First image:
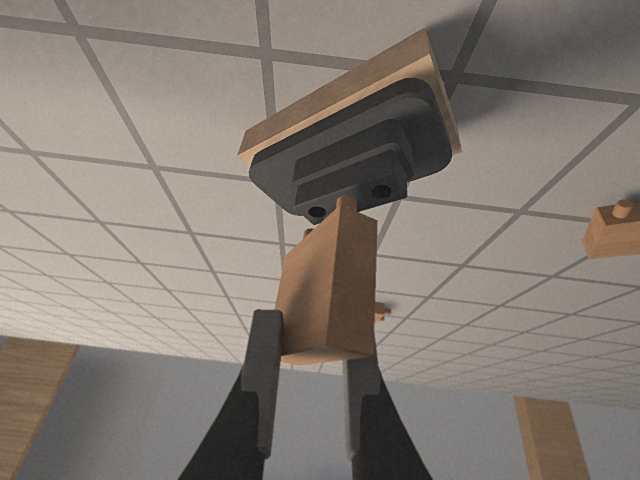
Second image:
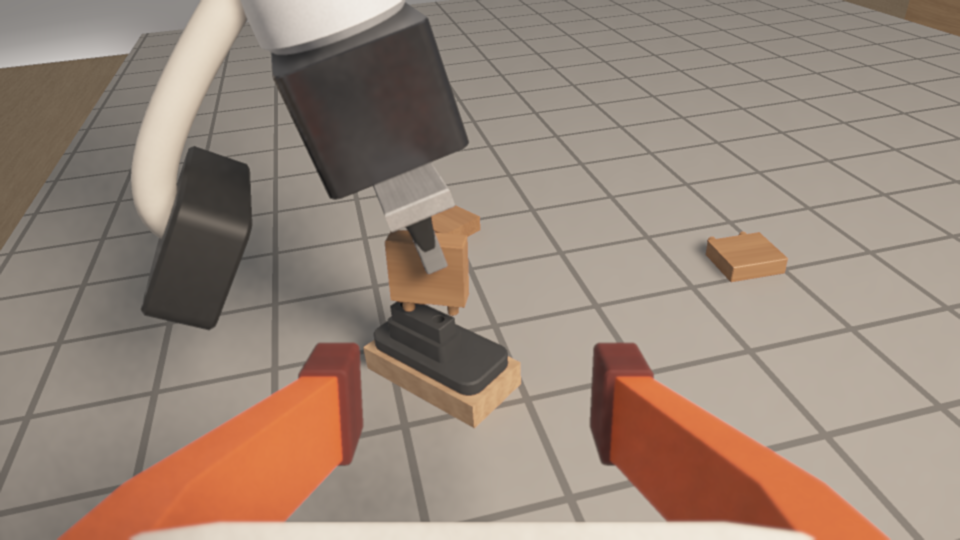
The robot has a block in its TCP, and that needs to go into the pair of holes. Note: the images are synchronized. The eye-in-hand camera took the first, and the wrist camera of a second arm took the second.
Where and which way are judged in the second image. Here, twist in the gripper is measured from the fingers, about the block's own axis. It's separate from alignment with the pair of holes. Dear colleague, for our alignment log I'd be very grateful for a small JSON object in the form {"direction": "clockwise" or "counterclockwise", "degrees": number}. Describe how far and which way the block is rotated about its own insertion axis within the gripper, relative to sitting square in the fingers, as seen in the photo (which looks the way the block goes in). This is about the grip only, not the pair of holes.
{"direction": "clockwise", "degrees": 26}
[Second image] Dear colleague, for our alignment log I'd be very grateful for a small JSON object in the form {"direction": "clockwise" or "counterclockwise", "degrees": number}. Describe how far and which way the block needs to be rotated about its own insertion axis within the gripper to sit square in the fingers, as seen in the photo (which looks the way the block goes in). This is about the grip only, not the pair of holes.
{"direction": "counterclockwise", "degrees": 26}
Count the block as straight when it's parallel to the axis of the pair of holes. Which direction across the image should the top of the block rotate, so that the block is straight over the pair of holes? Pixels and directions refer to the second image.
Left
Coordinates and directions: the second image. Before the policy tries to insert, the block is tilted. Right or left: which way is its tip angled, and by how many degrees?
Left, 2 degrees
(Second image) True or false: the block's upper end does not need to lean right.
true
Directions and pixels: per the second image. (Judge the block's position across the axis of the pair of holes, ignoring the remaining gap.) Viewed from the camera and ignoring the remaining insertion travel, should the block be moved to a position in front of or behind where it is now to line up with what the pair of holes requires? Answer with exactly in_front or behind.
behind
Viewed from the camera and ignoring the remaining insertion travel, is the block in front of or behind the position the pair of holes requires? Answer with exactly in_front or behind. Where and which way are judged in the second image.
in_front
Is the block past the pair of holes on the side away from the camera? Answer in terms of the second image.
No
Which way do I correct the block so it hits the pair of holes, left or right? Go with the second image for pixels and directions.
left
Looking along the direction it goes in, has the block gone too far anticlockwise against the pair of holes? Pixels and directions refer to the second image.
Yes
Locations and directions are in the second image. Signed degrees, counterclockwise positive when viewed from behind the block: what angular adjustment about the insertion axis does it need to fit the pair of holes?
-28
